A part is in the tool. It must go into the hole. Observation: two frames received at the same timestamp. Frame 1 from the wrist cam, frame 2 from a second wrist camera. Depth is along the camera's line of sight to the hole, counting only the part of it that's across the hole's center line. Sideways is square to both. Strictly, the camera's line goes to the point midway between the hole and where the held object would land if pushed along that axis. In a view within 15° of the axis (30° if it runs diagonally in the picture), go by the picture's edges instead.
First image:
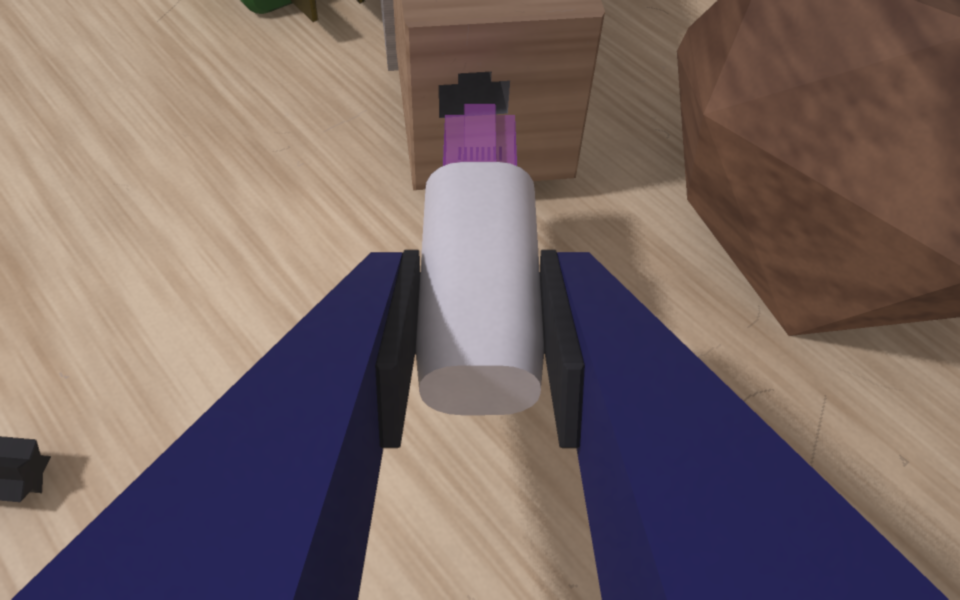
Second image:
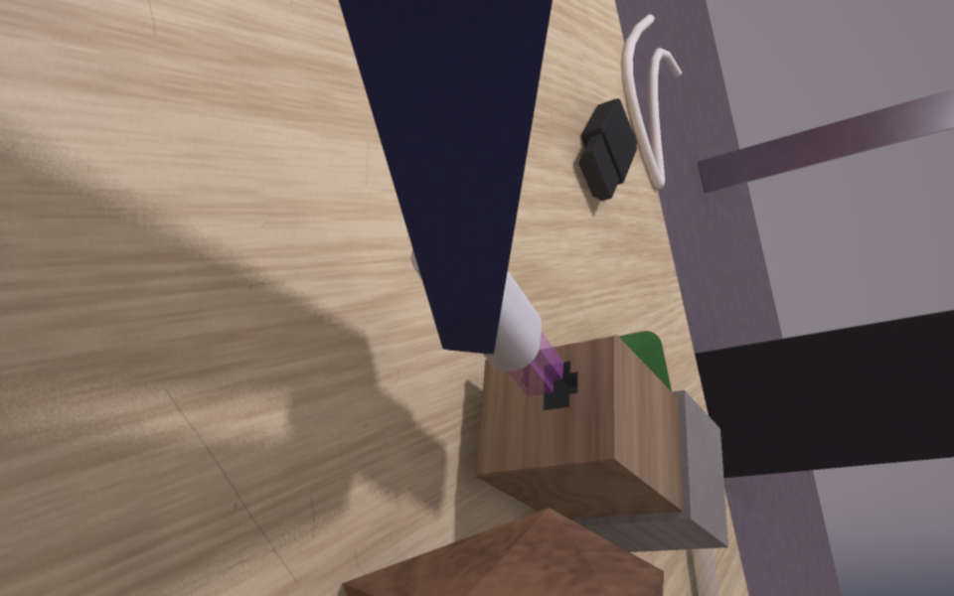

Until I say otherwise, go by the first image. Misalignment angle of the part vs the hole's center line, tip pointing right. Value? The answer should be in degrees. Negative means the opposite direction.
+7.0
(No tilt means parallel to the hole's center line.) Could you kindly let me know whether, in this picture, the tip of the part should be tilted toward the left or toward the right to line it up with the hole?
The tip should be tilted toward the left.
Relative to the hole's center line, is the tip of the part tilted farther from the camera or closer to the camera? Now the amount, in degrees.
5.1° farther
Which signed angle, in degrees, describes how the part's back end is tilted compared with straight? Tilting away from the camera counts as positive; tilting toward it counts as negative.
-5.1°
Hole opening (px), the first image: (474, 99)
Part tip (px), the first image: (480, 129)
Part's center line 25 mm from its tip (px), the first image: (480, 236)
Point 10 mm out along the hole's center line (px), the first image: (481, 139)
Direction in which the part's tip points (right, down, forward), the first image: [0.00, -0.77, 0.64]
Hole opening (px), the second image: (556, 385)
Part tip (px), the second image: (542, 374)
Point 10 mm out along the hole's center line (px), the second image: (537, 370)
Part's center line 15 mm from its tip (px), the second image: (516, 341)
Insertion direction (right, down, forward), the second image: [0.52, 0.45, 0.73]
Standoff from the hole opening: 8 mm
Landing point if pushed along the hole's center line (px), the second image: (556, 385)
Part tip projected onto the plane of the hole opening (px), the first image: (474, 99)
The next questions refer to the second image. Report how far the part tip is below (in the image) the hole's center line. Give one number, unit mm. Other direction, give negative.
0
